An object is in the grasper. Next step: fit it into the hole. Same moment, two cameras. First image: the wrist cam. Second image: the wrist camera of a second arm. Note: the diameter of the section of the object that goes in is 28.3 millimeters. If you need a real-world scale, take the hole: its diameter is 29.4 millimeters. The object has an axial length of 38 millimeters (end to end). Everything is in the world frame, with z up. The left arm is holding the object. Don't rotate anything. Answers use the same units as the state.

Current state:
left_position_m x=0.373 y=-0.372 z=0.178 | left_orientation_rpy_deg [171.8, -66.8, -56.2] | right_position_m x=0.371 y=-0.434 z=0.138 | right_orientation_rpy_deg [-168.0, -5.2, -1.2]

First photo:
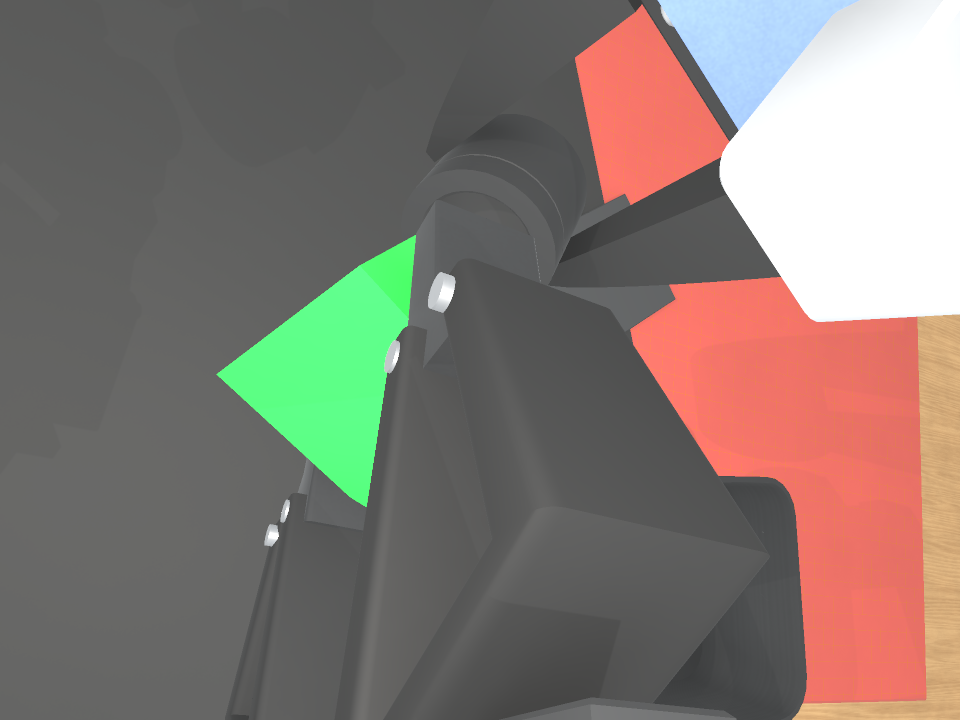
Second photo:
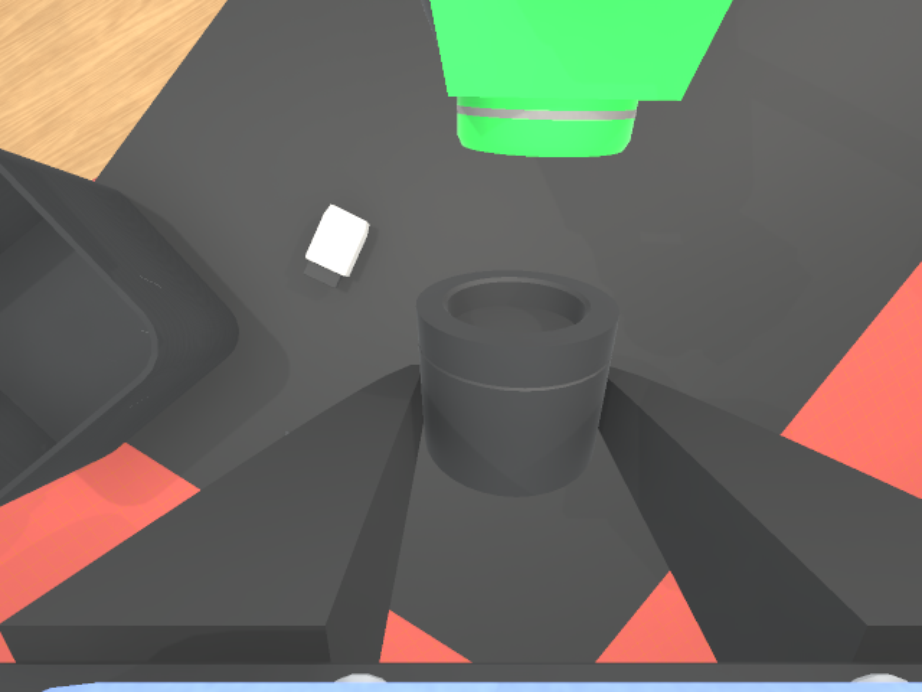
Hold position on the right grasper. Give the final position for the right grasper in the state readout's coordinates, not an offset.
x=0.371 y=-0.434 z=0.138
